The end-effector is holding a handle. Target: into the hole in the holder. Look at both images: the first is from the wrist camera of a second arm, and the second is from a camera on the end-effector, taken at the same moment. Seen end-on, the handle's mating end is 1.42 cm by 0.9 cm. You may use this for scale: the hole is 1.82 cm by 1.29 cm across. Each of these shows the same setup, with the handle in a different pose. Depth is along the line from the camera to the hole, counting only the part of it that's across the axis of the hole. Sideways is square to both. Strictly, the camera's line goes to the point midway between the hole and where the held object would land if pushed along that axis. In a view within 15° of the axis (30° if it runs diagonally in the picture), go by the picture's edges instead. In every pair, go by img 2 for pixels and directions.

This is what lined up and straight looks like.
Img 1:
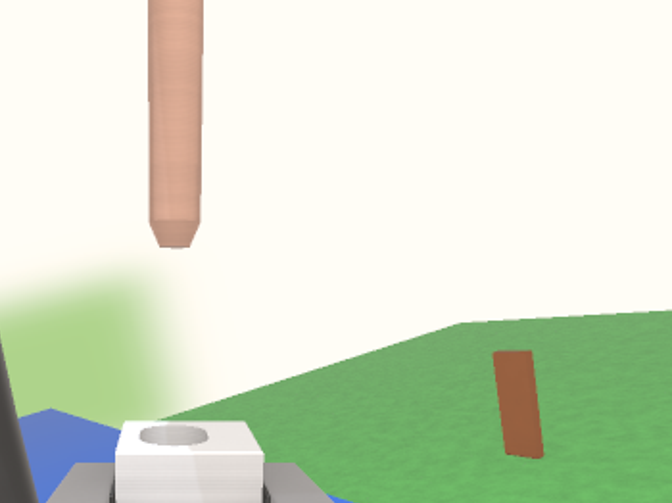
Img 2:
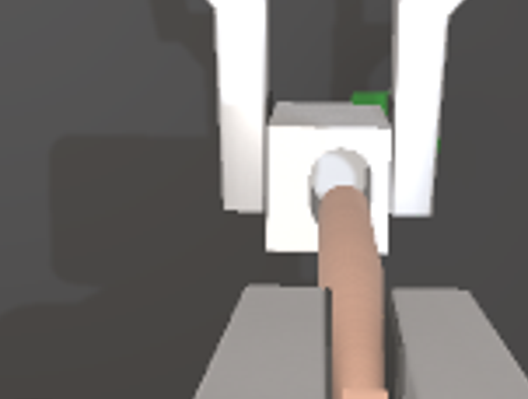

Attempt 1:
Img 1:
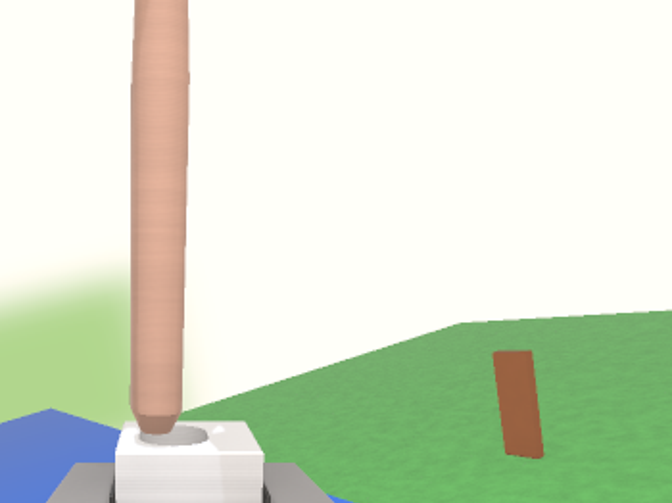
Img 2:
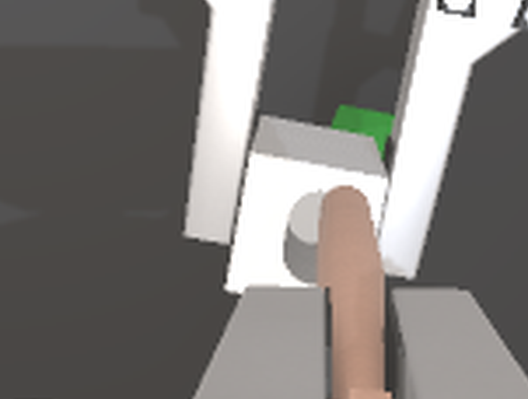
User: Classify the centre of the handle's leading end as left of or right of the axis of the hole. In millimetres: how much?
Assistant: Right, 4.3 mm

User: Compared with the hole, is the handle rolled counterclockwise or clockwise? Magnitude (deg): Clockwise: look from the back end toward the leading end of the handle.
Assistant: Counterclockwise, 6°

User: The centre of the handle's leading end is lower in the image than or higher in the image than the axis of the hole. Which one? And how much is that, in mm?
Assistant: Higher, 3.7 mm

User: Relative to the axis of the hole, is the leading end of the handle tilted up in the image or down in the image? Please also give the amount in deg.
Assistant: Down, 1°

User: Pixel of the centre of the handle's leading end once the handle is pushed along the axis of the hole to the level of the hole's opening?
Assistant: (343, 218)

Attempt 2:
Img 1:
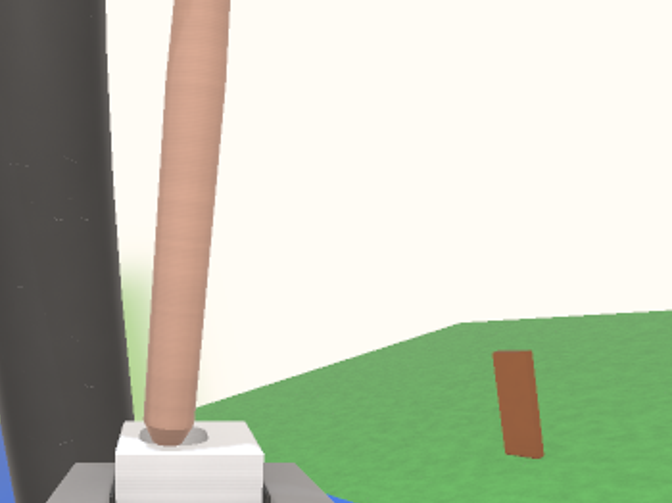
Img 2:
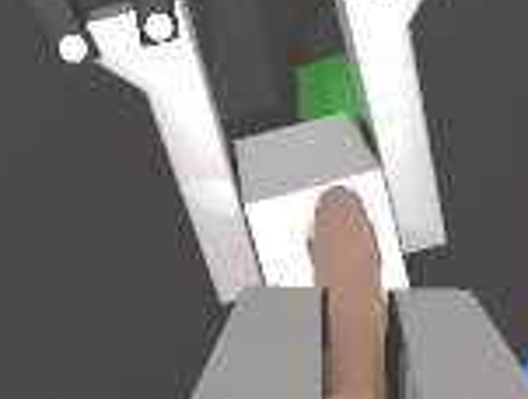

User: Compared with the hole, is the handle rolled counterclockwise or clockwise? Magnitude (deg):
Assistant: Clockwise, 1°

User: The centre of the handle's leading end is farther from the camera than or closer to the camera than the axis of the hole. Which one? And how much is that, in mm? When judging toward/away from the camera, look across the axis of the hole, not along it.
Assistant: Closer, 5.8 mm

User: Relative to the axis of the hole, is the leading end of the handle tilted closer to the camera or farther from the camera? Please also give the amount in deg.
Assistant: Farther, 7°

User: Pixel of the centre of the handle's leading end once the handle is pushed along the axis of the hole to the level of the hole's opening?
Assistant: (343, 219)
